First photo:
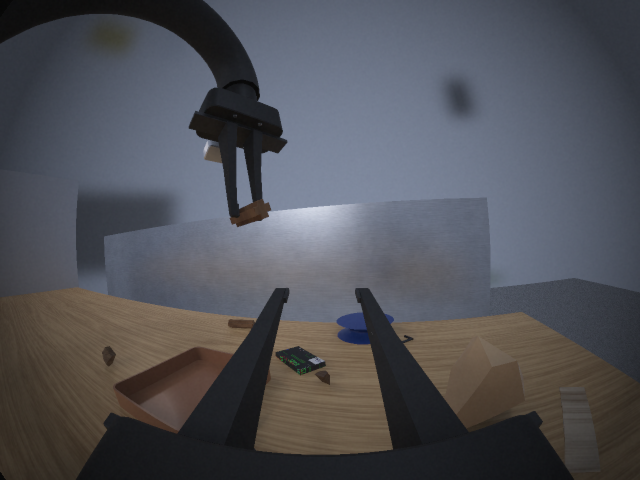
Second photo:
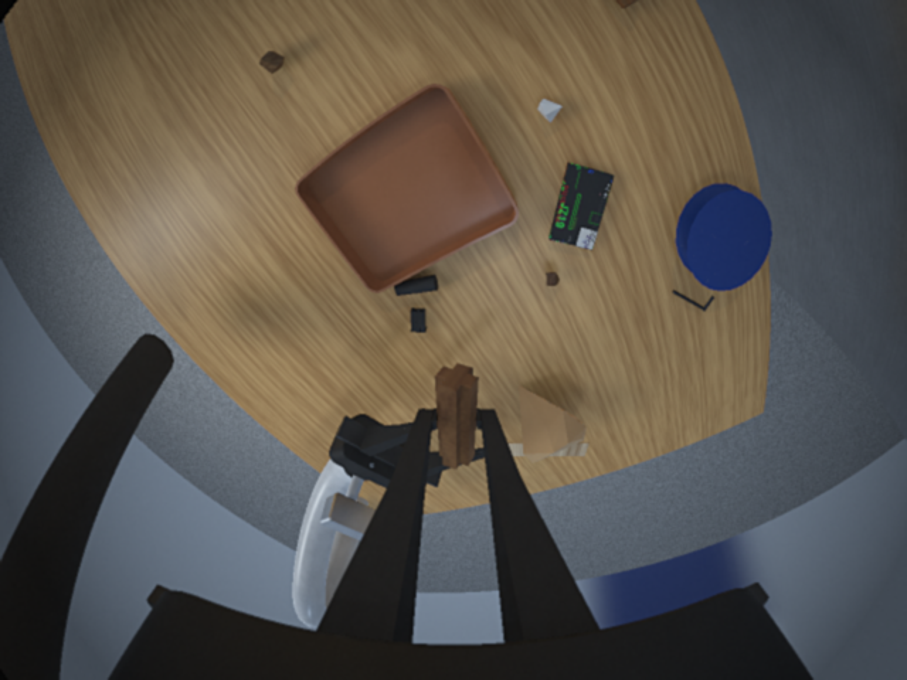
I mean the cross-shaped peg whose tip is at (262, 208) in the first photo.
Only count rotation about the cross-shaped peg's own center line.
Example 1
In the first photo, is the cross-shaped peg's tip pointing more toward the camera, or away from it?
toward
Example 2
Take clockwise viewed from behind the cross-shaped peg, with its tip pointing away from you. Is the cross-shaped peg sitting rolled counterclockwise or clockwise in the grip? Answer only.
clockwise
